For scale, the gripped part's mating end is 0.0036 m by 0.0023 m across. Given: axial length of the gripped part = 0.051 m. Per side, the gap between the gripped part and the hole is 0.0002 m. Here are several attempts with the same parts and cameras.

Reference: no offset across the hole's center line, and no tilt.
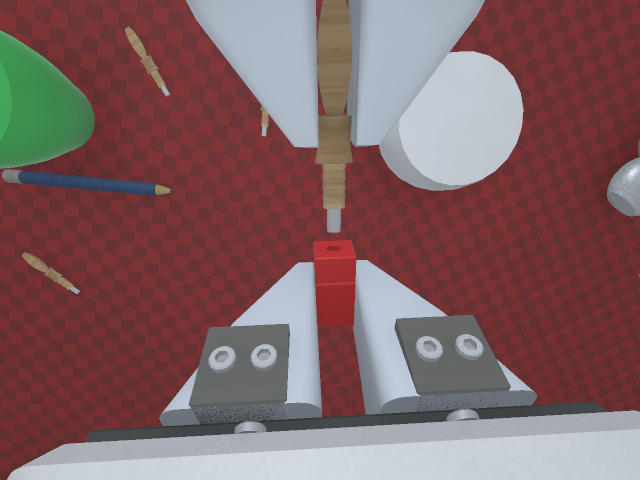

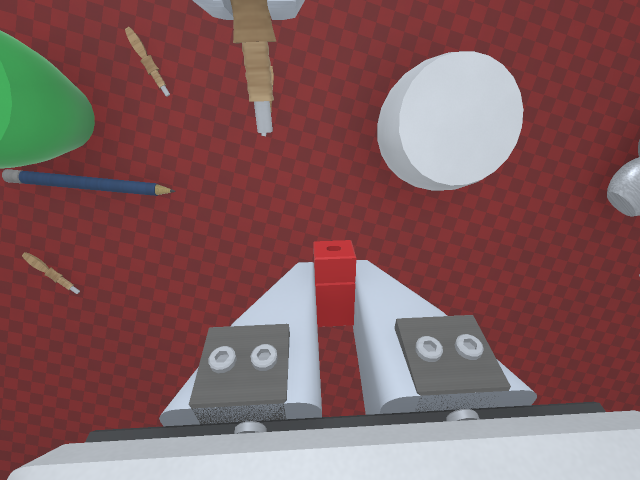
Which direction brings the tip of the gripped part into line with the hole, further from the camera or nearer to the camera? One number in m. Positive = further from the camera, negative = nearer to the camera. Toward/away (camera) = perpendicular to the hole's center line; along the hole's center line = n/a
-0.005
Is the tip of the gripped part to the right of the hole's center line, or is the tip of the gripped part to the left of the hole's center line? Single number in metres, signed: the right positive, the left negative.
-0.016
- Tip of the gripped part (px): [265, 131]
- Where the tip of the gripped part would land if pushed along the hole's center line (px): [275, 243]

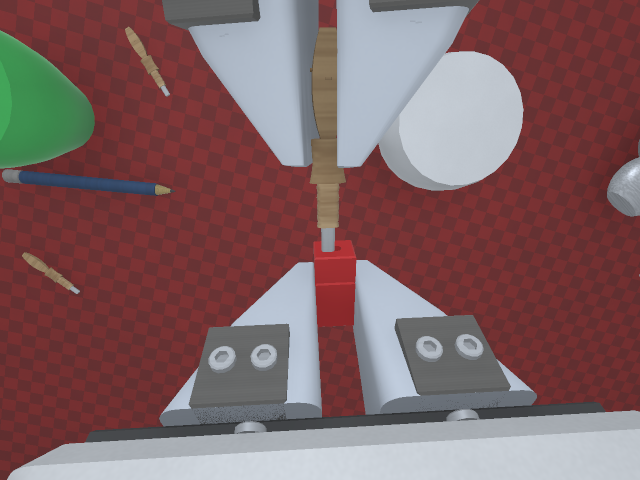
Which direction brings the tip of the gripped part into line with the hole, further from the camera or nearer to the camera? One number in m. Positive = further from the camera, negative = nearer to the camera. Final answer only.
0.002
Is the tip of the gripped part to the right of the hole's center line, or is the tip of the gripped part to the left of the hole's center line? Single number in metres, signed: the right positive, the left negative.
-0.002
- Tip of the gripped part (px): [328, 250]
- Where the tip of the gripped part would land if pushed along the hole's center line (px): [328, 251]

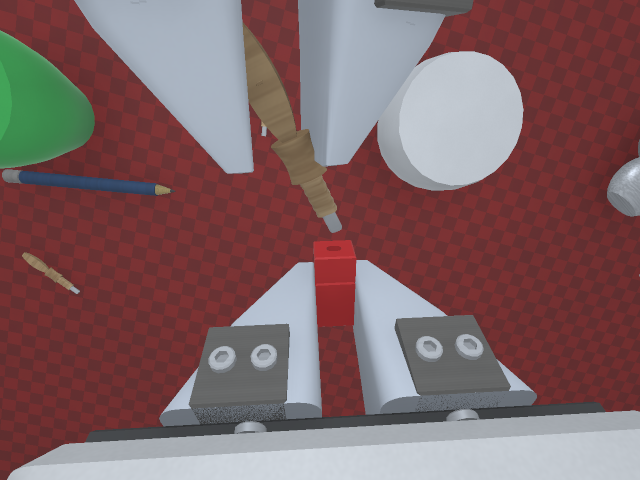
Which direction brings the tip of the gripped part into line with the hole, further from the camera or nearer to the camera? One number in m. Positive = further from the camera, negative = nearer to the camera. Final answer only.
-0.002
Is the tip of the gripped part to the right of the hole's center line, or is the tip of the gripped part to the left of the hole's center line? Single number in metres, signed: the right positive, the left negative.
0.001
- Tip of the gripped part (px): [336, 229]
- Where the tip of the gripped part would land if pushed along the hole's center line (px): [336, 244]

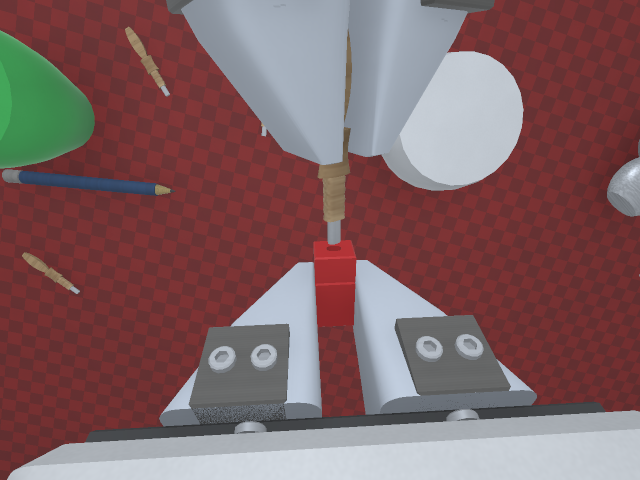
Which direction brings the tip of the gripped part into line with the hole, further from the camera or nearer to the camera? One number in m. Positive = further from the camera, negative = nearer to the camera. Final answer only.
0.001
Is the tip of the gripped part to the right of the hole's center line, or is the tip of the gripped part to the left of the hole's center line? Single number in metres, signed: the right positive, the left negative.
0.000
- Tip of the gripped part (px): [334, 242]
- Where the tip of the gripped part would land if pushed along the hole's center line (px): [334, 250]

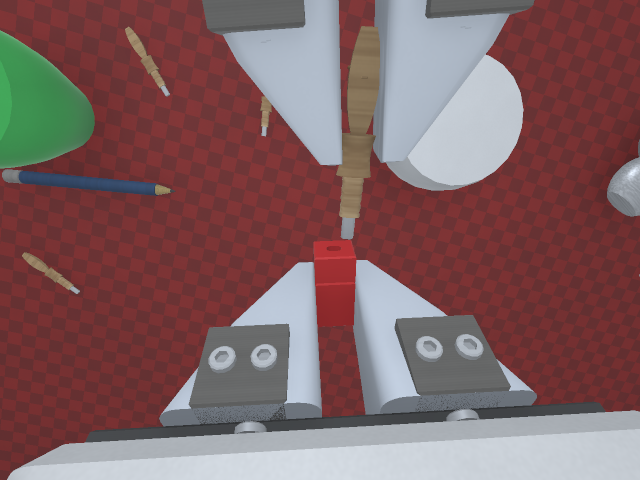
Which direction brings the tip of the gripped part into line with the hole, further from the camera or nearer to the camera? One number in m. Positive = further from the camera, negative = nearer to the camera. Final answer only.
-0.006
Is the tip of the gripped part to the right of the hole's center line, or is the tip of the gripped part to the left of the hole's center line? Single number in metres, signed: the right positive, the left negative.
0.004
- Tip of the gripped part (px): [346, 237]
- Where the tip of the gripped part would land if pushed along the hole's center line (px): [346, 238]

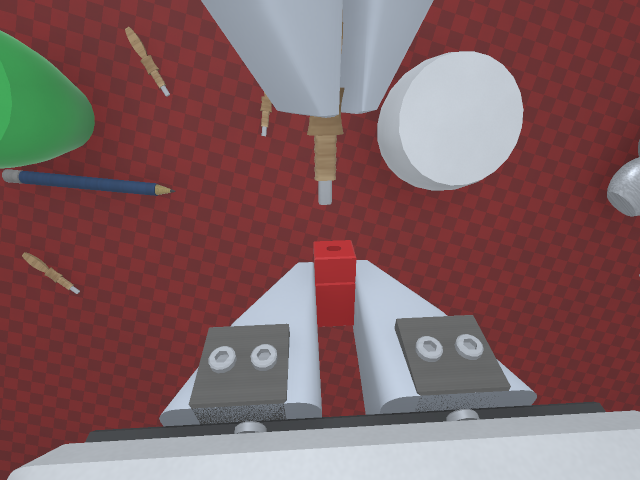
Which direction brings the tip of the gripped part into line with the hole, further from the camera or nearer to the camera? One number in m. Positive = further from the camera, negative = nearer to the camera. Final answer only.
-0.006
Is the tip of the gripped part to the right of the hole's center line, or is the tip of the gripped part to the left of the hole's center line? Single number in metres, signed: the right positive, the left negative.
-0.002
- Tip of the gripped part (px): [325, 203]
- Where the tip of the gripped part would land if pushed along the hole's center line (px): [325, 238]
